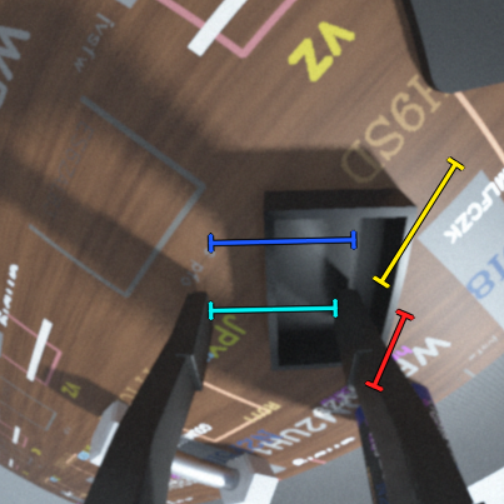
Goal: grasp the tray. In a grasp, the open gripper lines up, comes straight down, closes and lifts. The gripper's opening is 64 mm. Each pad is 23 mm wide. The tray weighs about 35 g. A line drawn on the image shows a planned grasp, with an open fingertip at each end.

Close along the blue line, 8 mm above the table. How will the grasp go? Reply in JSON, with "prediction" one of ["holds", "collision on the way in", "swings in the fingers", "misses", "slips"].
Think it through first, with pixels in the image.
Open fingertips: (210, 243) and (353, 239)
Way in: clear.
The fingers overlap it by 14 mm from their tips.
Width at the pads: 4 mm
Once gripped, the pads press on it head-on.
Weight: about 35 g
Center of mass: (331, 285), 39 mm horizontally from the middle of where it's gripped
The pads can hold that.
Answer: {"prediction": "holds"}
